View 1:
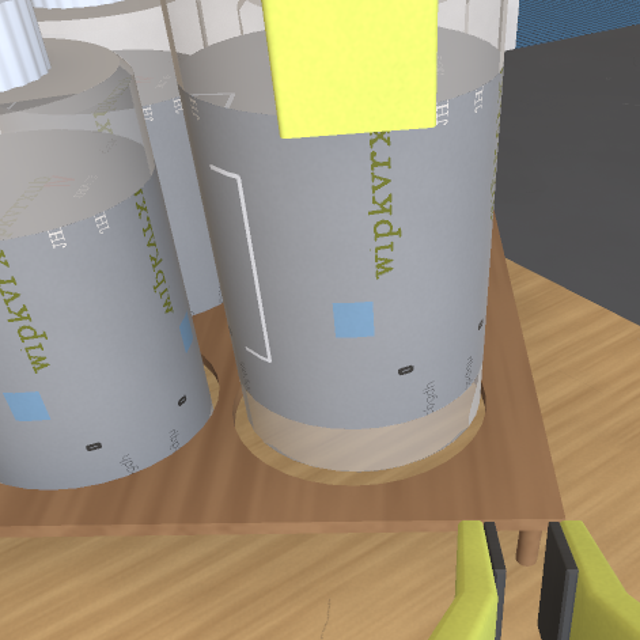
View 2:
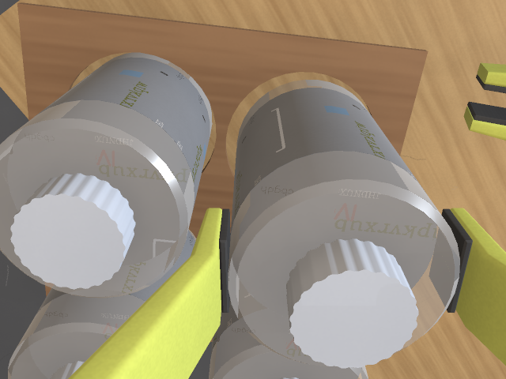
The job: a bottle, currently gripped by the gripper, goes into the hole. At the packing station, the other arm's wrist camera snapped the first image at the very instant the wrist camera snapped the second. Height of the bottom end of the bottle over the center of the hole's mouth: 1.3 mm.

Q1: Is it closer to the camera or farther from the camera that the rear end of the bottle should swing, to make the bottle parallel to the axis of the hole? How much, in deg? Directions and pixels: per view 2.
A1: Closer, 1°
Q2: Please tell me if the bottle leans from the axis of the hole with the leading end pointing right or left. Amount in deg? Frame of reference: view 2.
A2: 0°
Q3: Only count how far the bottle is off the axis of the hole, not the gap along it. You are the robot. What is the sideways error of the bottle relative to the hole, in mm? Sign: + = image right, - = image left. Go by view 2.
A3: +2 mm
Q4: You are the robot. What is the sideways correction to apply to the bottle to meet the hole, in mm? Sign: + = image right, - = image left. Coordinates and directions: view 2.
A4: -2 mm
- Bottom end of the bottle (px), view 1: [363, 398]
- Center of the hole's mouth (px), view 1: [359, 398]
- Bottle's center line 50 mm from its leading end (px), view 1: [349, 198]
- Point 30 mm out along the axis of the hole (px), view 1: [352, 290]
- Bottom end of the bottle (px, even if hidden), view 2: [305, 146]
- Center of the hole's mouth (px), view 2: [300, 147]
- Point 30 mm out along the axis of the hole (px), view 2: [308, 177]
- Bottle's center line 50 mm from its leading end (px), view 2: [321, 203]
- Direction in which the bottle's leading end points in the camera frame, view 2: [0.00, -0.45, 0.89]
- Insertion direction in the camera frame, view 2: [0.00, -0.45, 0.90]
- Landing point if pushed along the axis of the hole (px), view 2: [305, 145]
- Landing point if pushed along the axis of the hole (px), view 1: [363, 402]
